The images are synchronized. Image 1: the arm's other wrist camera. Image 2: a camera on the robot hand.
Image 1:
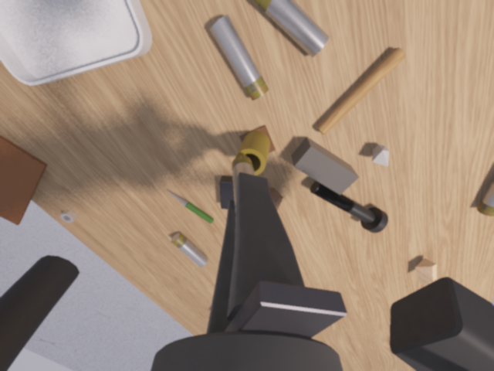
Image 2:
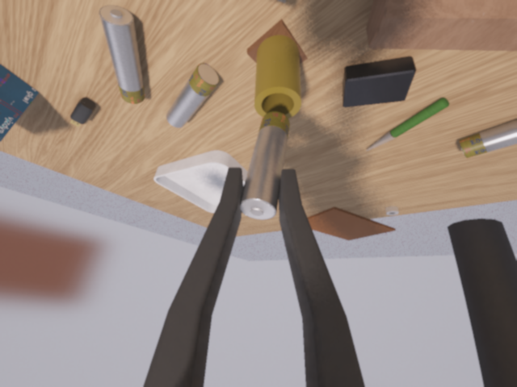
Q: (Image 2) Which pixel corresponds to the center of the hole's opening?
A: (277, 105)
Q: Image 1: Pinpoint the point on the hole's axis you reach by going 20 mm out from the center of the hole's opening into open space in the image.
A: (246, 174)
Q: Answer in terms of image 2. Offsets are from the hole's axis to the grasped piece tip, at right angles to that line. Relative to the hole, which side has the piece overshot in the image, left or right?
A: Left
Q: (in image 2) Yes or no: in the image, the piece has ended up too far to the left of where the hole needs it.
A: Yes
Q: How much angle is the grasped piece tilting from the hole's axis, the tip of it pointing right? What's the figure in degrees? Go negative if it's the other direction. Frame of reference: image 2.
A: +7
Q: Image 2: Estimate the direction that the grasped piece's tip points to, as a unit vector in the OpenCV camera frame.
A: [0.18, -0.81, 0.56]
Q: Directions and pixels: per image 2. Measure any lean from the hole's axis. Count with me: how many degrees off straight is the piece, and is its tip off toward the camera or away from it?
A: 15 degrees, away from the camera.
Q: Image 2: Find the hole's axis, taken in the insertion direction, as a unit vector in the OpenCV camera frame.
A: [0.03, -0.94, 0.35]
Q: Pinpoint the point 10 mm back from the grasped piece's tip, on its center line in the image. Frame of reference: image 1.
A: (242, 169)
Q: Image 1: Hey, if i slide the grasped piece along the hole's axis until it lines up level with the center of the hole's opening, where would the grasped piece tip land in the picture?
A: (243, 159)
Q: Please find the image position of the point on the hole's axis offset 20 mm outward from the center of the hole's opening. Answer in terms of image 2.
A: (277, 132)
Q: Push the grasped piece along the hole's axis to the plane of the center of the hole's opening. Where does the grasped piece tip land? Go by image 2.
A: (275, 112)
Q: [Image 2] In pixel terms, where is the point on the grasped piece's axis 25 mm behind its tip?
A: (269, 151)
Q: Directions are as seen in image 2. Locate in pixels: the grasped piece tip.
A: (275, 123)
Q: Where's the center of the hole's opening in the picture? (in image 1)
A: (250, 163)
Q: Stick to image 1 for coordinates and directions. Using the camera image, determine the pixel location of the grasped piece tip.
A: (241, 164)
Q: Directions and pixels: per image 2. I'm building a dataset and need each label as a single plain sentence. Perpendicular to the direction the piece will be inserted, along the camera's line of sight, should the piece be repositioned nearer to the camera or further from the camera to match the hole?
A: It should be repositioned nearer to the camera.
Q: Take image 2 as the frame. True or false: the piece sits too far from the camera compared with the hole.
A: True
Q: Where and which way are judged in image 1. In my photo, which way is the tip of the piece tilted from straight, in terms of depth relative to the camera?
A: Away from the camera
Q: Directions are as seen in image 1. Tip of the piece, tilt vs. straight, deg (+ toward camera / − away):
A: -9°
